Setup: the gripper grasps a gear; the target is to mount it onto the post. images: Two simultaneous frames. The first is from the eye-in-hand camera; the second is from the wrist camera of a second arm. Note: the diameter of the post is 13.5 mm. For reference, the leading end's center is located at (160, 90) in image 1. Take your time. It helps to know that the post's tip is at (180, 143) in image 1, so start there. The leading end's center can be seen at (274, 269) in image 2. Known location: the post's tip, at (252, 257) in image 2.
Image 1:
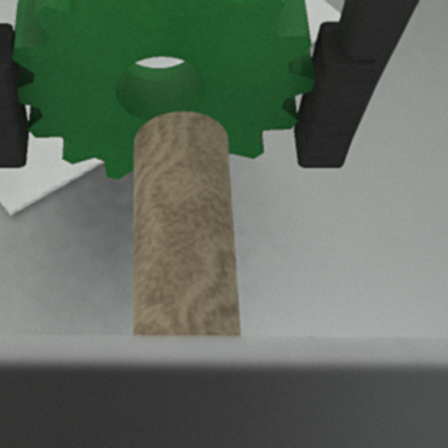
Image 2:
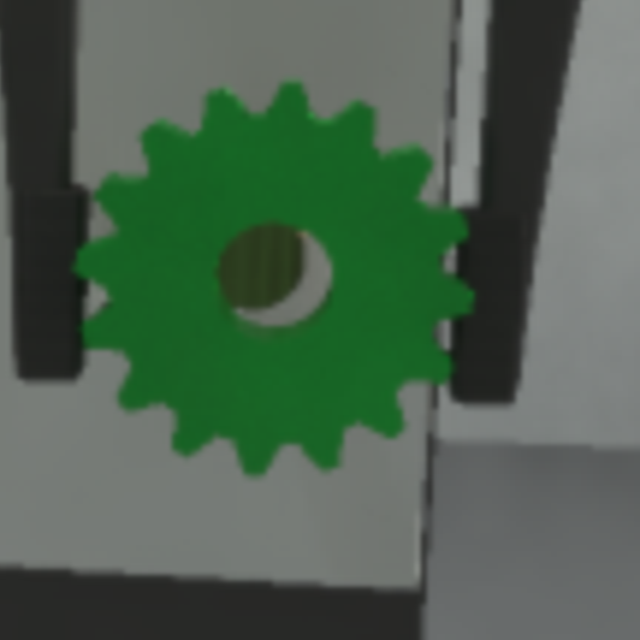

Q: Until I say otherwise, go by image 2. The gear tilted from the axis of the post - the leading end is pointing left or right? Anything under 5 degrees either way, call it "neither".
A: neither
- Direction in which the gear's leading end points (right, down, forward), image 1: [-0.02, 0.87, -0.50]
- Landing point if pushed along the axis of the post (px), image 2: (275, 259)
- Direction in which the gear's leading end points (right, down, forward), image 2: [0.06, -0.12, 0.99]
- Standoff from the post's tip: 10 mm
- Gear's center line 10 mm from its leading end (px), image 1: (159, 43)
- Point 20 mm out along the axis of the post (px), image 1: (177, 44)
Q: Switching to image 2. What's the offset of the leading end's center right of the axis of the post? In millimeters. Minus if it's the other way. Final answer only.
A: +3
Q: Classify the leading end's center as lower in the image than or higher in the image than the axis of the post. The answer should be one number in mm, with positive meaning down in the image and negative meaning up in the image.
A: 0
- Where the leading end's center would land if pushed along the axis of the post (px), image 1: (161, 144)
